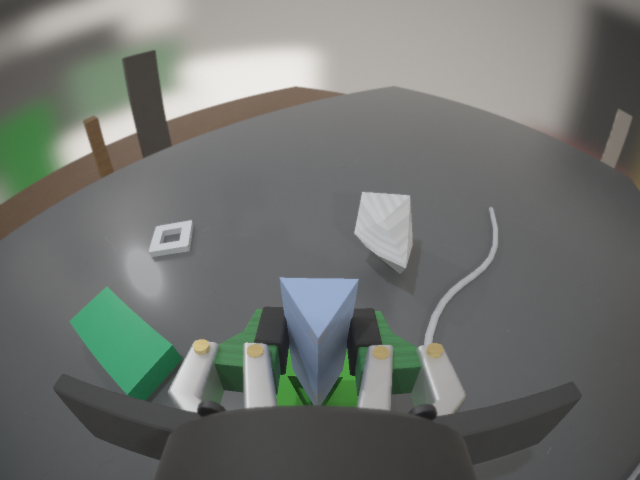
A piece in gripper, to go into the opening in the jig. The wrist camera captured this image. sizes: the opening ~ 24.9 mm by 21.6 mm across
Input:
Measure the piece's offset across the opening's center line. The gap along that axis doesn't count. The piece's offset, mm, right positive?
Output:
1.1 mm
